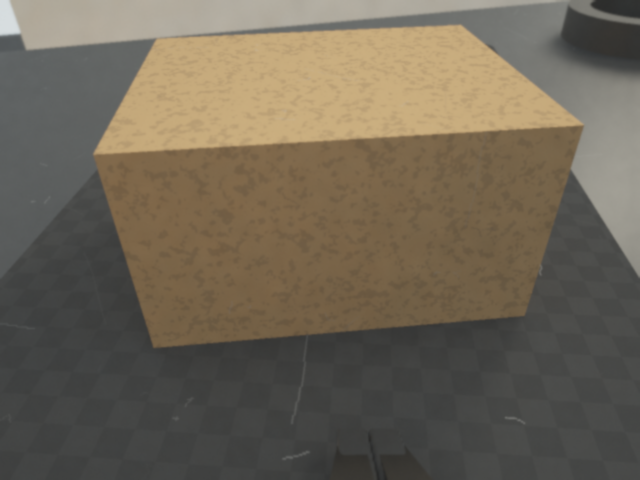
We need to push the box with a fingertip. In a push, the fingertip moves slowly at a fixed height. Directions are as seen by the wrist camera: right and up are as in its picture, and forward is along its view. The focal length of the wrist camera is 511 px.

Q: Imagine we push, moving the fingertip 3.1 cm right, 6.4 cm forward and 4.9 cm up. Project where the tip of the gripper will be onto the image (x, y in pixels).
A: (433, 245)

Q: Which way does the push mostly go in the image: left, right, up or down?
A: up

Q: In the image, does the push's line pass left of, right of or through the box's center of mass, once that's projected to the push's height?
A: Right of it

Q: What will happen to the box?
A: It slides, and turns counterclockwise by about 25° (seen from above).
